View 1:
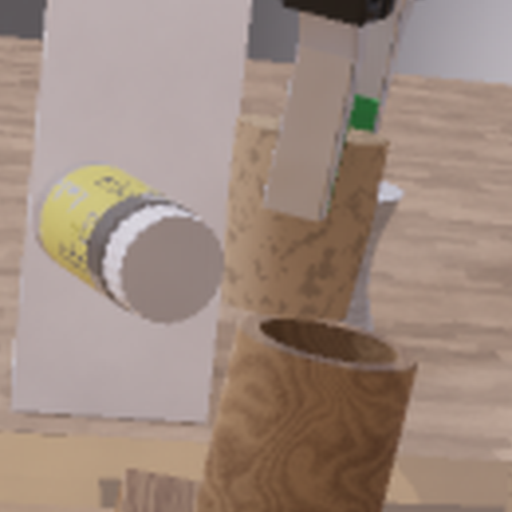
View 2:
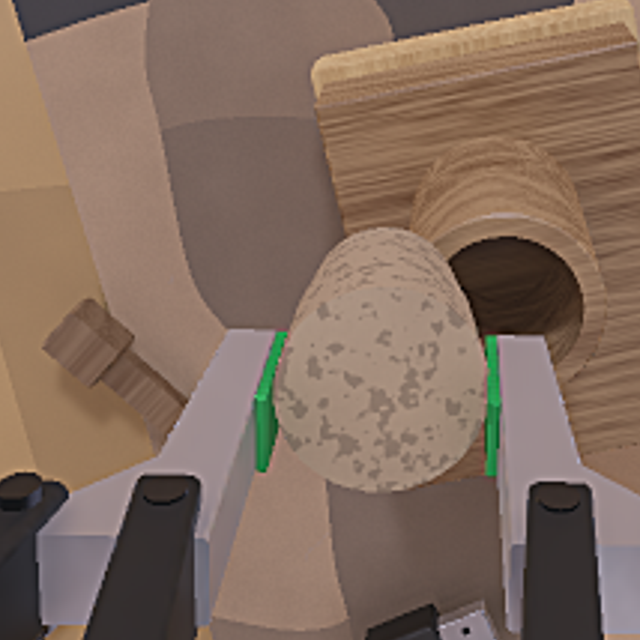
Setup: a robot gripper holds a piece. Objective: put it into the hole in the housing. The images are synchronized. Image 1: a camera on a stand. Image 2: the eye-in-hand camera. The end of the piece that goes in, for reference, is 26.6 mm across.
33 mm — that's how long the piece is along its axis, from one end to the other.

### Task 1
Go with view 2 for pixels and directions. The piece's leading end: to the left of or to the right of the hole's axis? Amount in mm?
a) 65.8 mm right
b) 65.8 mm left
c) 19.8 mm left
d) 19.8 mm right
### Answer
c

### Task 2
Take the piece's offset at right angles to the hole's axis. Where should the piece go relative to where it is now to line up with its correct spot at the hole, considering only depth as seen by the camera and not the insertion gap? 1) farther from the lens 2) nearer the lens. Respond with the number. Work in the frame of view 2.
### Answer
1

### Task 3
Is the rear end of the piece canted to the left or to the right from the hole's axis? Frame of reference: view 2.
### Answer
right

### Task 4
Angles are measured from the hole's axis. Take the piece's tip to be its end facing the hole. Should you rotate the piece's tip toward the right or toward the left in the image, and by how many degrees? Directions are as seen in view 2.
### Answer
Toward the right, 3.1°

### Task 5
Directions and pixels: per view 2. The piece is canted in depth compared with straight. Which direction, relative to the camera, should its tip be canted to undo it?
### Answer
Toward the camera

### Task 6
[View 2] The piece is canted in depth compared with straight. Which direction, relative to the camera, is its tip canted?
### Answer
Away from the camera
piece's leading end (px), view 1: [284, 308]
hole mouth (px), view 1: [329, 341]
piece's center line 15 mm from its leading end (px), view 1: [297, 228]
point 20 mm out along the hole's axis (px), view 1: [353, 241]
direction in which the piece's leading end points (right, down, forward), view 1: [-0.17, 0.98, 0.08]
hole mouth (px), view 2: [504, 311]
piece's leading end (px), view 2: [384, 295]
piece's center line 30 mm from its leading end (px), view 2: [382, 378]
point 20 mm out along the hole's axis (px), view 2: [510, 371]
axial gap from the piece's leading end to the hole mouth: 8.7 mm
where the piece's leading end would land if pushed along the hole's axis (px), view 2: [388, 272]
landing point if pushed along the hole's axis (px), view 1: [273, 353]

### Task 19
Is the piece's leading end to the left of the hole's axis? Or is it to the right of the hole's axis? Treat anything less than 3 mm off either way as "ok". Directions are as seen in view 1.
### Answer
left

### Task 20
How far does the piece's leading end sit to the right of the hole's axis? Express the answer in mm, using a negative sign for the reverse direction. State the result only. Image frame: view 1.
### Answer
-9.5
